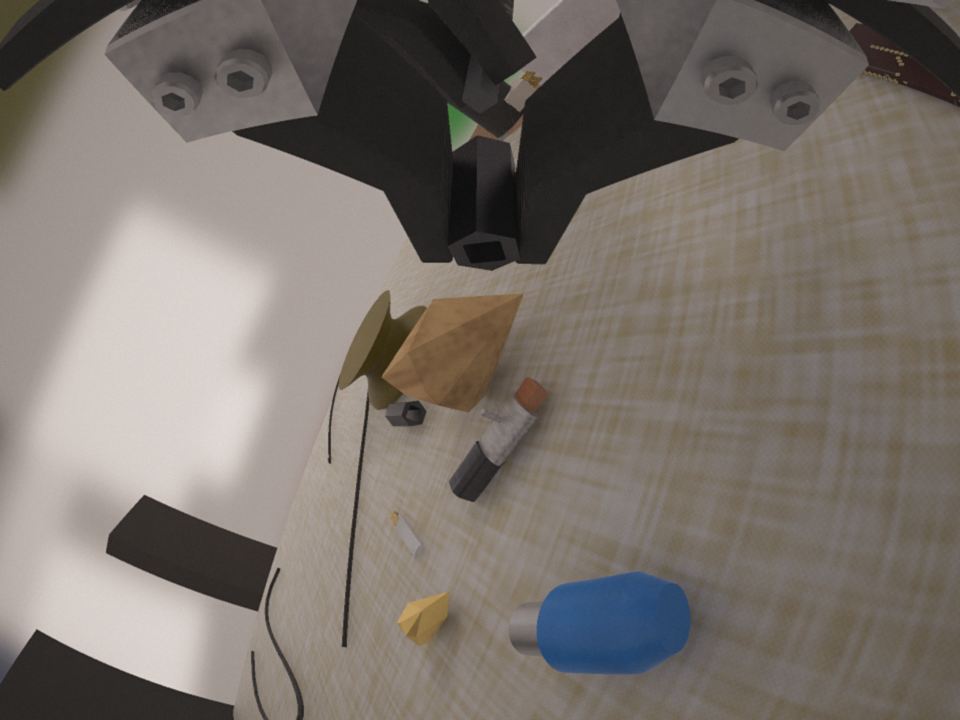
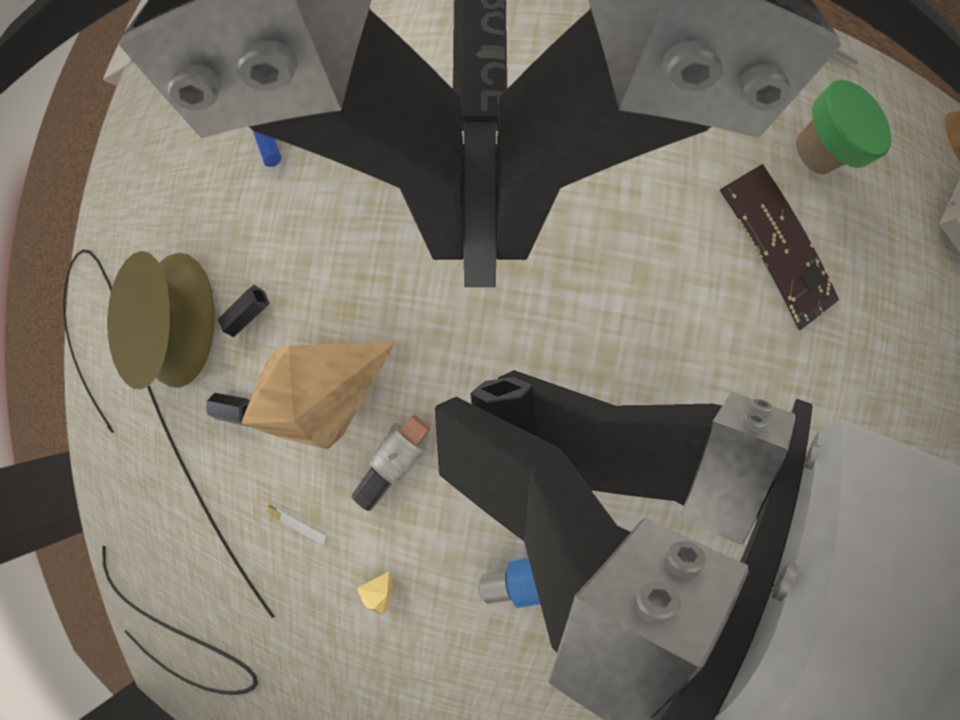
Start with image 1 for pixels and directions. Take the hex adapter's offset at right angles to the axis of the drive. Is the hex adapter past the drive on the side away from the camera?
No
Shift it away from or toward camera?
Away
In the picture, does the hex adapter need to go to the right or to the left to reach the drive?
It needs to go to the left.
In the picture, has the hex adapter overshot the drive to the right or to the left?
It has overshot to the right.
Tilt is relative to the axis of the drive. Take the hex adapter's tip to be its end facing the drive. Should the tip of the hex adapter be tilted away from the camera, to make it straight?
No
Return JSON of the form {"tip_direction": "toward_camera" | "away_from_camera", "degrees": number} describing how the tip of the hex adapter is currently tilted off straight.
{"tip_direction": "away_from_camera", "degrees": 5}
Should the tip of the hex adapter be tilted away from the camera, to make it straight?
No
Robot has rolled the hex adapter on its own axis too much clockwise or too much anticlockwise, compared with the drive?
clockwise
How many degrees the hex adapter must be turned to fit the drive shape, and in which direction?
32° counterclockwise
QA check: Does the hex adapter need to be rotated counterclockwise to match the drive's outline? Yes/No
Yes
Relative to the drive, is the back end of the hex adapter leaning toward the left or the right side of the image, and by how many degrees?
Toward the right side, 4 degrees
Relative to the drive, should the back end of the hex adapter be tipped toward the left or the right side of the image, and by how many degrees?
Toward the left side, 4 degrees
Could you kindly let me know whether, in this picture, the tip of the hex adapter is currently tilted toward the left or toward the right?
The tip is tilted toward the left.
